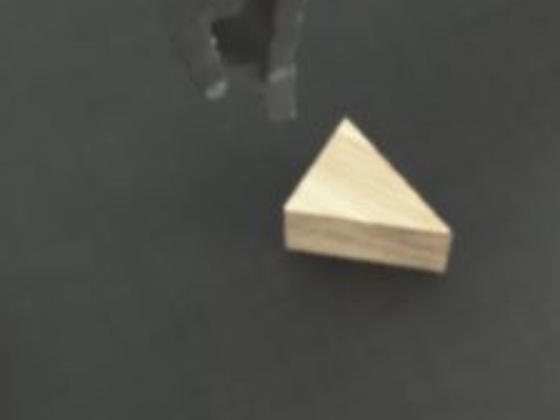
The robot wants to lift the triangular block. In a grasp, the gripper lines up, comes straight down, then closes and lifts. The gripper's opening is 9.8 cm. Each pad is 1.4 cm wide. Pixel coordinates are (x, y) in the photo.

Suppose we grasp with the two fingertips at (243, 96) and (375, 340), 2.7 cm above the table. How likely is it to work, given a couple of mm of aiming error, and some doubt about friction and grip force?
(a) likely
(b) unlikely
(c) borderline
c
